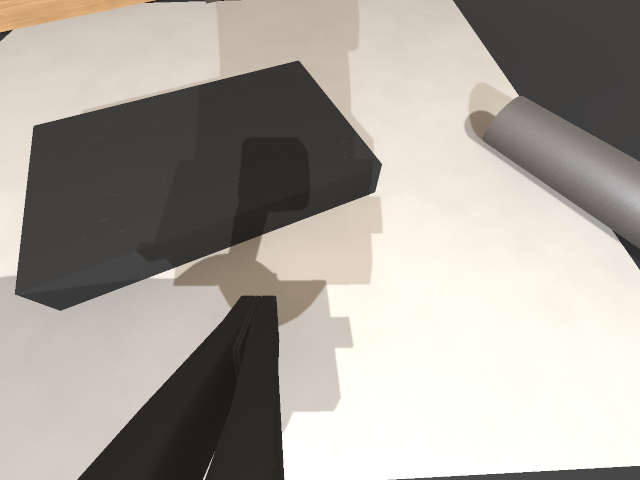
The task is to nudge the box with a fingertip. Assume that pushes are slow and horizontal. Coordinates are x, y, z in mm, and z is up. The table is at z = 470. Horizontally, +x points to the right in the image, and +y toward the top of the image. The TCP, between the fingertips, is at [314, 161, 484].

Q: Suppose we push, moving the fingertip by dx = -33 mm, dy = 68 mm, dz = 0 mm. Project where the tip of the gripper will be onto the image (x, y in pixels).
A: [214, 194]

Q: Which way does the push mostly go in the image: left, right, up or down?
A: up

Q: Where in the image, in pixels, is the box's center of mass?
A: [204, 159]

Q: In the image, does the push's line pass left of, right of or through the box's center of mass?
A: Through it

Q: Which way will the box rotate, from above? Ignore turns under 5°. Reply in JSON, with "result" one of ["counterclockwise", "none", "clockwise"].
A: {"result": "none"}
